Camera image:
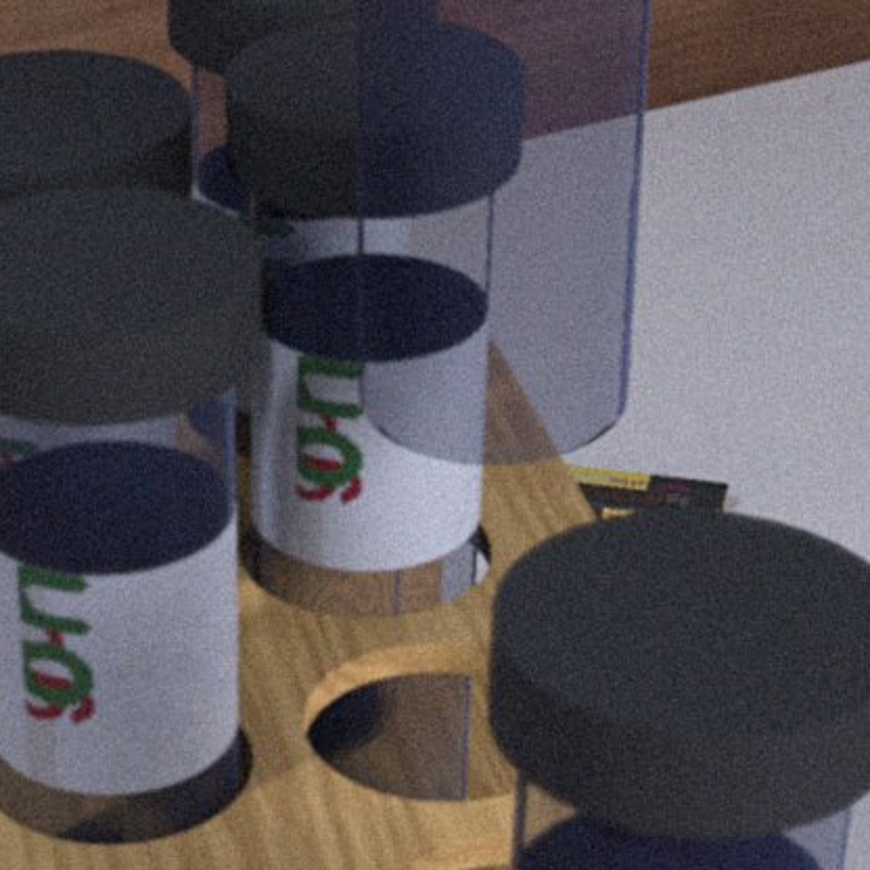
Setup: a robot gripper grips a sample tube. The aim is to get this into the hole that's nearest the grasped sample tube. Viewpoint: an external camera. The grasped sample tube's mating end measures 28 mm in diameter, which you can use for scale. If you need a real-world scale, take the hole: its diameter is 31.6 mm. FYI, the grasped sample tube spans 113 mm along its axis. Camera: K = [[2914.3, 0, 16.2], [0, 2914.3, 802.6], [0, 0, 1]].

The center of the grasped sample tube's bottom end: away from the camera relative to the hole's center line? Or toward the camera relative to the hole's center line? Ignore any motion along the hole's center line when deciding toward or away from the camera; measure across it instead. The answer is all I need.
Toward

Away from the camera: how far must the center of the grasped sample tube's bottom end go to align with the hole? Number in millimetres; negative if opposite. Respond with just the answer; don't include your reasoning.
1.9

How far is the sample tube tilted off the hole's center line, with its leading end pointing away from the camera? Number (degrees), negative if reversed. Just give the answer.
2.6

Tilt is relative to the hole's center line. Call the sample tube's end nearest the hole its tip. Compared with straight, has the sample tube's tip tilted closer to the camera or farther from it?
Farther from the camera.

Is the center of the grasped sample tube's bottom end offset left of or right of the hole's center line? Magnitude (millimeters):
4.1 mm right

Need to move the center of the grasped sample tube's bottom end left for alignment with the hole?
Yes

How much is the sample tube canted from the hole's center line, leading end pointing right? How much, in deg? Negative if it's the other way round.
1.3

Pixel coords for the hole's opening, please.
(440, 720)

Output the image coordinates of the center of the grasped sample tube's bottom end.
(492, 400)

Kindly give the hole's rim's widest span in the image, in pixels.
276

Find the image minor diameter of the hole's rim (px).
157

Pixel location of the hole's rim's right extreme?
(579, 725)

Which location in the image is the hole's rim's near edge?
(436, 802)

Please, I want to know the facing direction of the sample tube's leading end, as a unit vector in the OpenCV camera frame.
[0.08, 0.77, 0.63]

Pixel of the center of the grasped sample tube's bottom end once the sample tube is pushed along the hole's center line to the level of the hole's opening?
(476, 731)
